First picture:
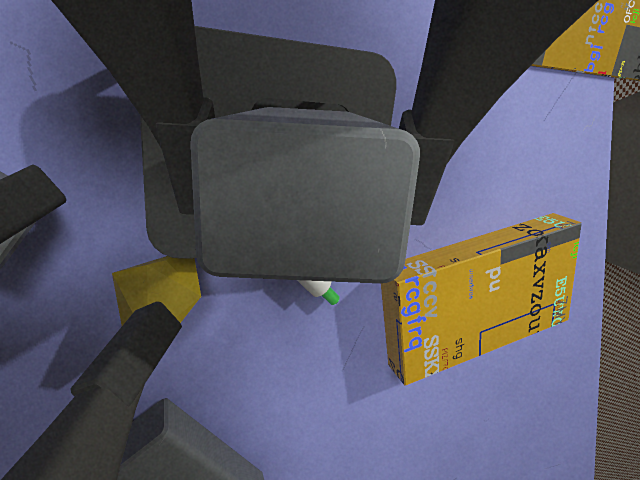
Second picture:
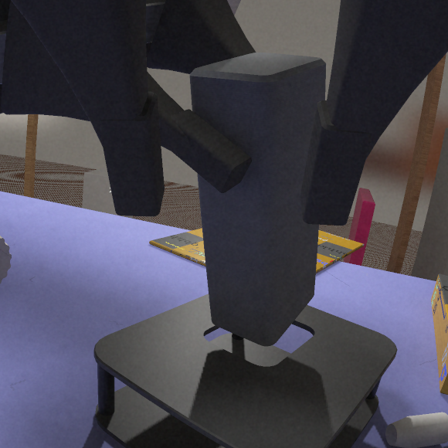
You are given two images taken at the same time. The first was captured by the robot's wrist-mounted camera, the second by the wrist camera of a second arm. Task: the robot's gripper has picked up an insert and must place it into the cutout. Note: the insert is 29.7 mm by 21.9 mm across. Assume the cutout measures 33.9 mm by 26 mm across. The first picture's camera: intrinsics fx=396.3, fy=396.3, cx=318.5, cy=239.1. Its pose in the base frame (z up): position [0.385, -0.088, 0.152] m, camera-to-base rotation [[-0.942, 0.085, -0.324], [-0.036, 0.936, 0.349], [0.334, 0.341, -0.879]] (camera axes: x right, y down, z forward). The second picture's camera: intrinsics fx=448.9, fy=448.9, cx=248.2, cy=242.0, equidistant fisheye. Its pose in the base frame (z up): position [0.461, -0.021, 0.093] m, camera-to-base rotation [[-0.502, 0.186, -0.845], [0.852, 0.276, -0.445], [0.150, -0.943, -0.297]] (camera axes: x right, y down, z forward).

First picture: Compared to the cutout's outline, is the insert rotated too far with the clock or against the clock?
against
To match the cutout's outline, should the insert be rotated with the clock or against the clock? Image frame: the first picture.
with
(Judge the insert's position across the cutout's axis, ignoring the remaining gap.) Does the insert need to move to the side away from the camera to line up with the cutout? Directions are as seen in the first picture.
Yes
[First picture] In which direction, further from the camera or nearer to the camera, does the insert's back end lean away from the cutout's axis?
nearer
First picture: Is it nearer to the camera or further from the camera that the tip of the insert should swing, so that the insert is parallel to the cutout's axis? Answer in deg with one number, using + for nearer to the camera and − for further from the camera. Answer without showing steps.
17
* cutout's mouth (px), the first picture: (301, 142)
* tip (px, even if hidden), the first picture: (306, 146)
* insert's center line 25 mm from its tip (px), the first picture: (306, 157)
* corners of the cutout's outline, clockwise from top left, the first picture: (251, 96), (352, 105), (344, 182), (248, 180)
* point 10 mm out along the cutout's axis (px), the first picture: (310, 147)
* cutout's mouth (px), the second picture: (261, 333)
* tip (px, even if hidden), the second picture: (264, 309)
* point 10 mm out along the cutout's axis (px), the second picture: (266, 305)
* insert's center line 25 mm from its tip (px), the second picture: (263, 240)
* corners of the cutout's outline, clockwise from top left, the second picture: (196, 335), (256, 304), (320, 330), (268, 370)
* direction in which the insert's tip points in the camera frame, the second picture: [0.03, 0.84, 0.54]
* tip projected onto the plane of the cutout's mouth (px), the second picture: (259, 334)
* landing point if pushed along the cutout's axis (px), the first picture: (298, 142)
